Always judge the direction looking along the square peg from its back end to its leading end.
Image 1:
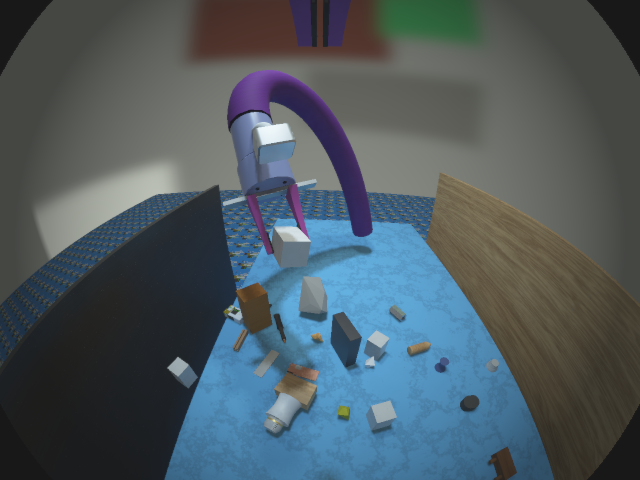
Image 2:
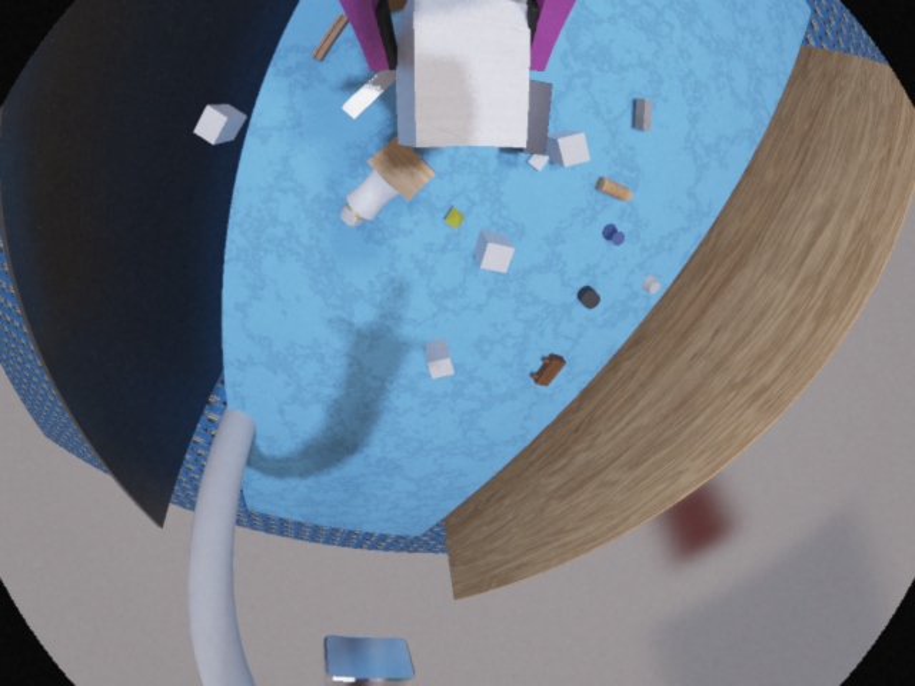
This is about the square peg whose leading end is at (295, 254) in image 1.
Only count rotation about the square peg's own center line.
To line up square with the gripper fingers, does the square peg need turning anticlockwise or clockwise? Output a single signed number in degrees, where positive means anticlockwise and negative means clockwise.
-18
